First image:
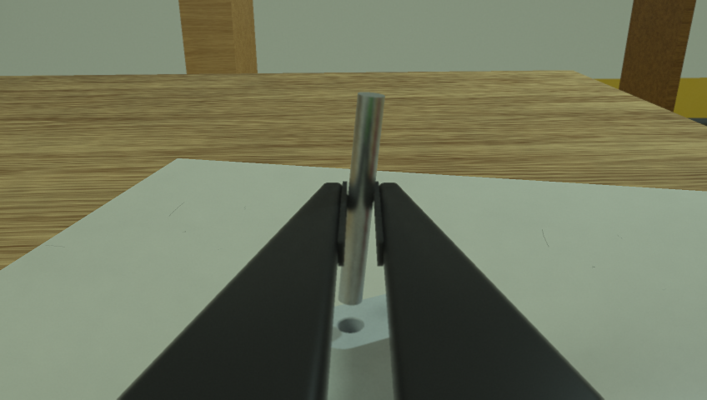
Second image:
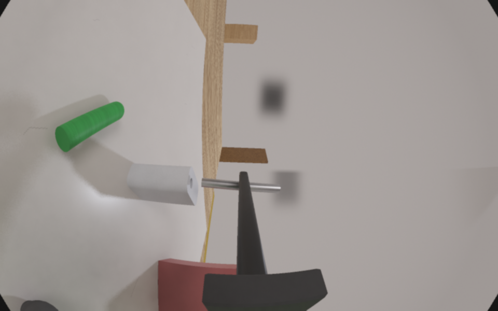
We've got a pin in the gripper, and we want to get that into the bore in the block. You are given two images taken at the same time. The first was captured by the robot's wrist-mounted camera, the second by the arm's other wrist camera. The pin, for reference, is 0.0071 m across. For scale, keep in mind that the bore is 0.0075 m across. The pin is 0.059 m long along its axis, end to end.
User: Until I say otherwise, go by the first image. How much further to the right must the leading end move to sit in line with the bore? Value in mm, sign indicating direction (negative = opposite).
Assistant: 0.0
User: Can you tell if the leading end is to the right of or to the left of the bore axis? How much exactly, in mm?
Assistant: 0.0 mm
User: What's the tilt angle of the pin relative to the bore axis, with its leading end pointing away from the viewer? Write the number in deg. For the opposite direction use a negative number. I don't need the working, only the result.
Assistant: -2
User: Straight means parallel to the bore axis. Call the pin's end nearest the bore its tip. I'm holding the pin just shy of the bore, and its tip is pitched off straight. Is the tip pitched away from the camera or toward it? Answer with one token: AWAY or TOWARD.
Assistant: TOWARD
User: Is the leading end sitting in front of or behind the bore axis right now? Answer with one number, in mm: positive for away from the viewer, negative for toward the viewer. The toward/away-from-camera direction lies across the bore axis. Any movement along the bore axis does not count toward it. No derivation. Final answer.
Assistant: 1.7
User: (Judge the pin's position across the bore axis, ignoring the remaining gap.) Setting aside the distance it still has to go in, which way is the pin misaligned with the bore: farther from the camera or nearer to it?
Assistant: Farther
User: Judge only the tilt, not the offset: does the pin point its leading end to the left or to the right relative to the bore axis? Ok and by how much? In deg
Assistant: Left, 6 degrees
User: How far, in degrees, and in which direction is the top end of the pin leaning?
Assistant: 6° to the right
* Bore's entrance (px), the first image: [350, 324]
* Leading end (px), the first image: [350, 299]
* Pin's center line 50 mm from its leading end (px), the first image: [367, 130]
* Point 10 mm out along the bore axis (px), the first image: [350, 295]
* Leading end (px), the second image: [201, 182]
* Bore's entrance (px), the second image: [191, 183]
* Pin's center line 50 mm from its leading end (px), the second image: [267, 188]
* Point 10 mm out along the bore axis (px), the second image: [204, 183]
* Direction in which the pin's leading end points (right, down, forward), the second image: [-0.98, -0.10, -0.14]
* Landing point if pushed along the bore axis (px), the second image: [191, 181]
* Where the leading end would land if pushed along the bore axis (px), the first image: [350, 321]
